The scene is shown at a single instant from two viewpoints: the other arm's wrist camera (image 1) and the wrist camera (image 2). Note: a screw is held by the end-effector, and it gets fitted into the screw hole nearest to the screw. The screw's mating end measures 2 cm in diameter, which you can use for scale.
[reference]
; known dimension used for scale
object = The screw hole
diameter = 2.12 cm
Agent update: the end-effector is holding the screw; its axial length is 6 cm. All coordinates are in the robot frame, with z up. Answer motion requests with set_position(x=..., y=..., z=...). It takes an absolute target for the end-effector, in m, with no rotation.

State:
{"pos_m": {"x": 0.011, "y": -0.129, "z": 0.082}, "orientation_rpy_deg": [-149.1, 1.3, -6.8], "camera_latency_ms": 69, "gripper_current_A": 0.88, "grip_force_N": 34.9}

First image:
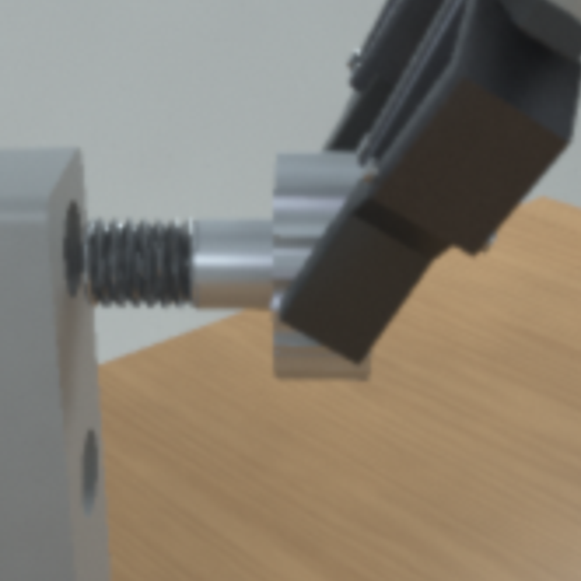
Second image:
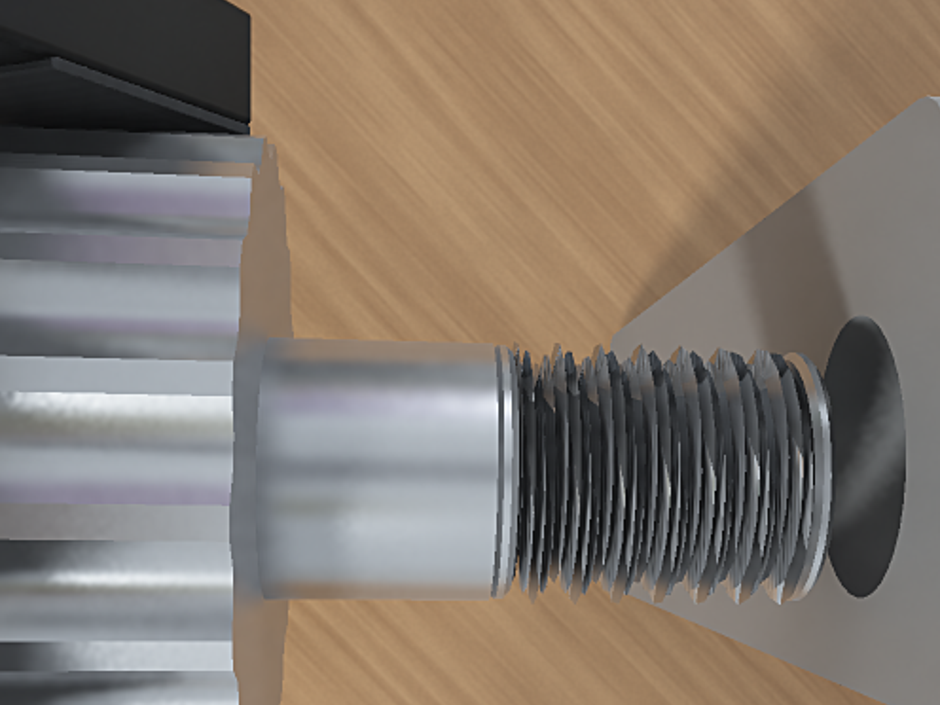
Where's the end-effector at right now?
{"x": 0.011, "y": -0.129, "z": 0.082}
